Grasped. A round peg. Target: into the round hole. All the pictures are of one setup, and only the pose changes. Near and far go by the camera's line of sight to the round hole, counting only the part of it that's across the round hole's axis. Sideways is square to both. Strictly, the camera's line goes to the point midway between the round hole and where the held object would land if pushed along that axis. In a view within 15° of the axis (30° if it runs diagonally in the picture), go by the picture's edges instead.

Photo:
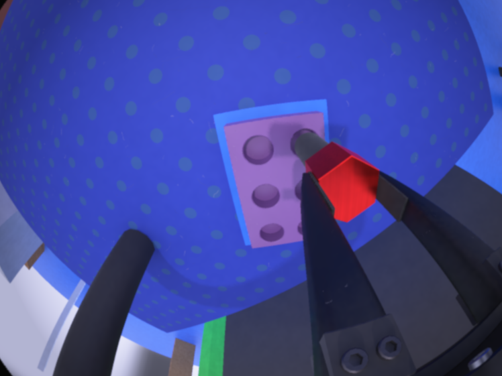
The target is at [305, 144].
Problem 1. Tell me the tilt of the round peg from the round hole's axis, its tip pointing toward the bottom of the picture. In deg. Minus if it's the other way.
0
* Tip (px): [308, 146]
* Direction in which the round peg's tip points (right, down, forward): [-0.05, -0.44, 0.89]

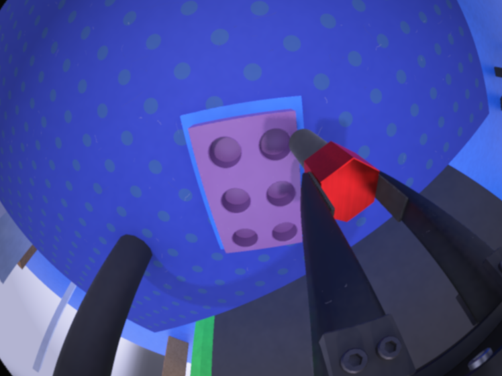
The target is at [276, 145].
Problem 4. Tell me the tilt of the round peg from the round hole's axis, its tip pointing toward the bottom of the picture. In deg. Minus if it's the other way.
-2
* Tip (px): [303, 143]
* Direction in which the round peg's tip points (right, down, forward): [-0.12, -0.48, 0.87]

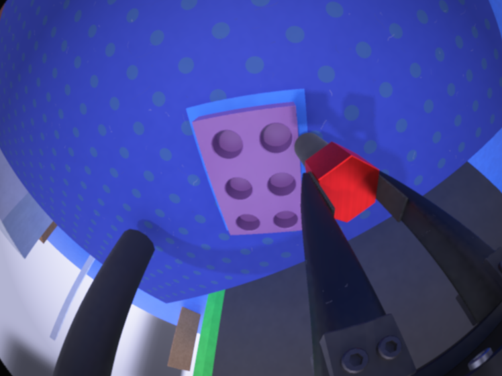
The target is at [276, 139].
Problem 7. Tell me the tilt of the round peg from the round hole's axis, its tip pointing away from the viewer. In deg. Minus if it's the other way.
7
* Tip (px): [308, 146]
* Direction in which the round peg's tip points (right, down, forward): [-0.05, -0.44, 0.90]

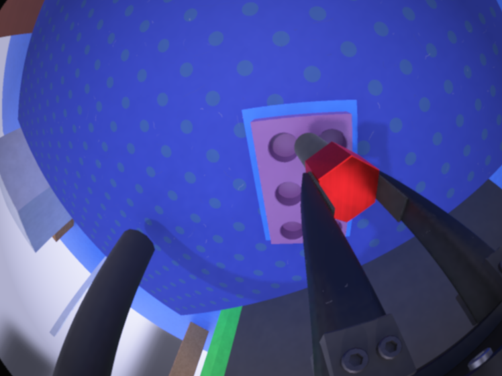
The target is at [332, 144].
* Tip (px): [308, 146]
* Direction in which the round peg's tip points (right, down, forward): [-0.05, -0.44, 0.90]

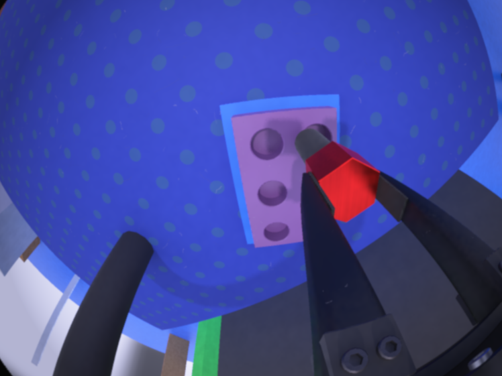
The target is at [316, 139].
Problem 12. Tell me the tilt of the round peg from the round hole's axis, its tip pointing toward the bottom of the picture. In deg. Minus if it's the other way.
-2
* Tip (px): [309, 142]
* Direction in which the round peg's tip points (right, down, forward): [-0.05, -0.49, 0.87]

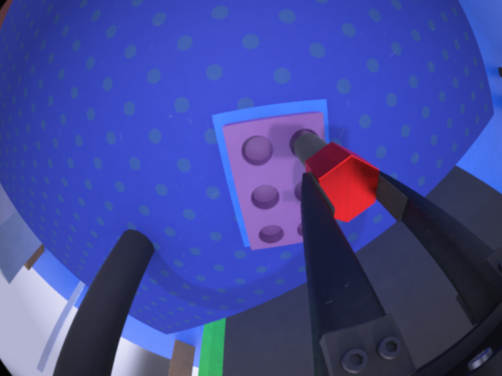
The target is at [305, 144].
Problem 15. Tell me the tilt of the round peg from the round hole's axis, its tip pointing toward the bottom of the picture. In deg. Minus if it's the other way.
0
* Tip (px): [308, 147]
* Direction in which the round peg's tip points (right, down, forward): [-0.05, -0.44, 0.90]
